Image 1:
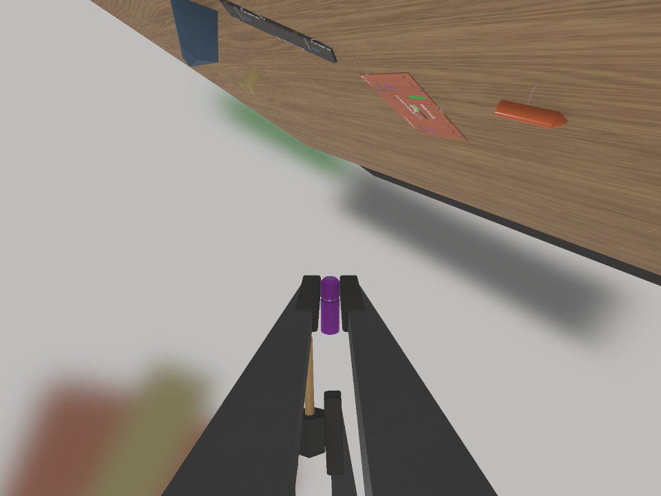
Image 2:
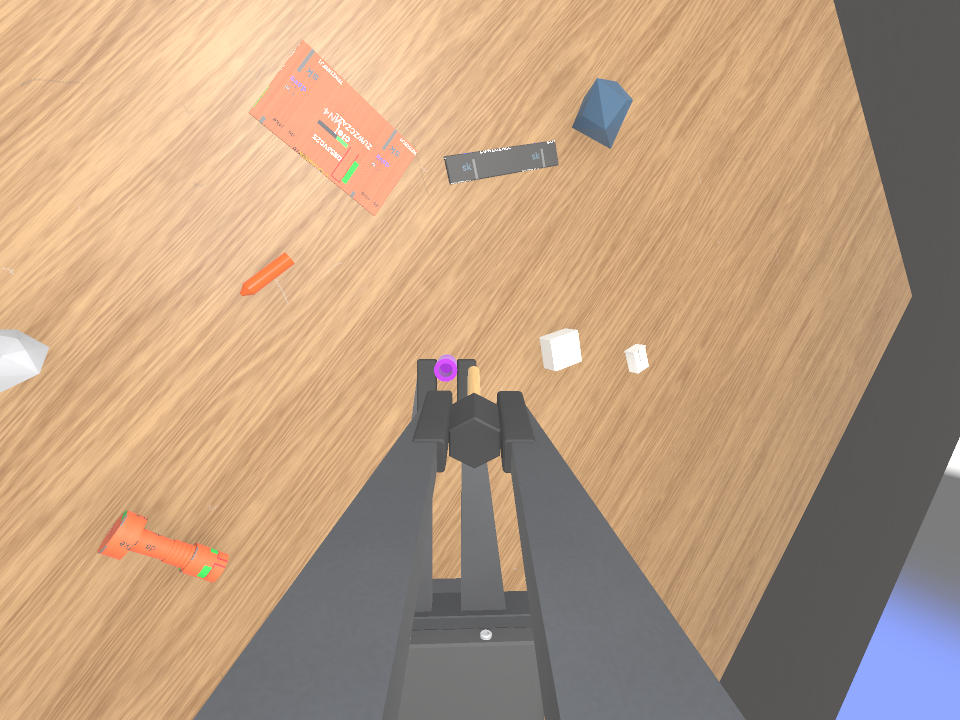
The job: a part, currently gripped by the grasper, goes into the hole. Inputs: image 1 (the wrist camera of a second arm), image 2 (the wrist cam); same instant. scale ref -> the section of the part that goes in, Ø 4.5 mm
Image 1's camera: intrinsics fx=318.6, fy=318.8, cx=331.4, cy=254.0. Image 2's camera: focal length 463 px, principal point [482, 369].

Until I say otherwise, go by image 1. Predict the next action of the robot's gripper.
Tilt the part's rear end 16° away from the camera, pivoting on its tip. Shift the part 10.7 mm right. Then push it straight in.
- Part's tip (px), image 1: [307, 337]
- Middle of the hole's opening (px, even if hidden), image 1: [330, 330]
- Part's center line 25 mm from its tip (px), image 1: [309, 390]
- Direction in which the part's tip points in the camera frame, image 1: [-0.03, -1.00, 0.04]
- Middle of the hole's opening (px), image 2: [445, 370]
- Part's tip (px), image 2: [473, 371]
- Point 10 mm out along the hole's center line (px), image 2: [445, 373]
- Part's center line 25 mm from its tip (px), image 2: [474, 400]
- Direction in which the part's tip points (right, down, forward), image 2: [-0.02, -0.37, 0.93]
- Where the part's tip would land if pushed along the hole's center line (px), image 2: [473, 370]
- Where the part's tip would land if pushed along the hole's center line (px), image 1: [307, 330]
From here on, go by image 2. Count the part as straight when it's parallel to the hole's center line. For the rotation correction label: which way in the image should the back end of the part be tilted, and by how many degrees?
Right, 2°
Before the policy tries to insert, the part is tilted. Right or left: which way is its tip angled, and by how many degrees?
Right, 2 degrees
